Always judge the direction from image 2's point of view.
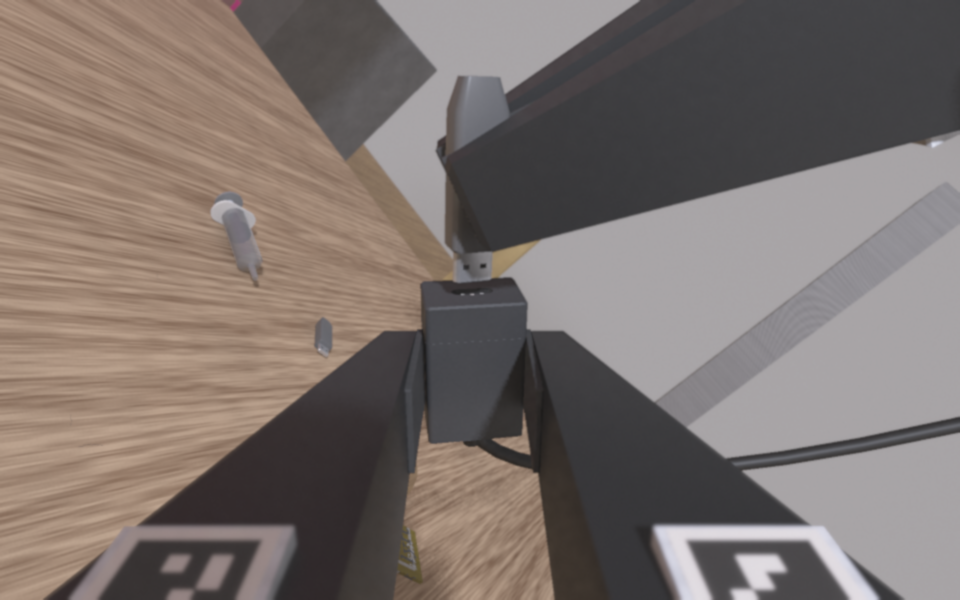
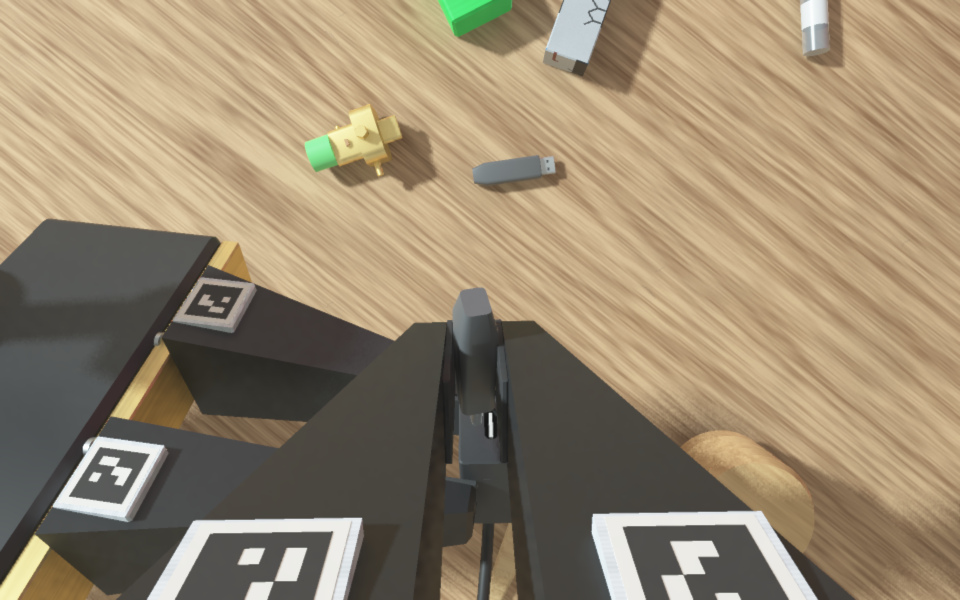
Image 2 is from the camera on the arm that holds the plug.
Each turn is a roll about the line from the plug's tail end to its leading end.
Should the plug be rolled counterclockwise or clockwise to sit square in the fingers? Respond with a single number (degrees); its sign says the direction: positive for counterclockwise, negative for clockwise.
-12

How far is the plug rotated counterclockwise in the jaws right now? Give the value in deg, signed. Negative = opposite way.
12
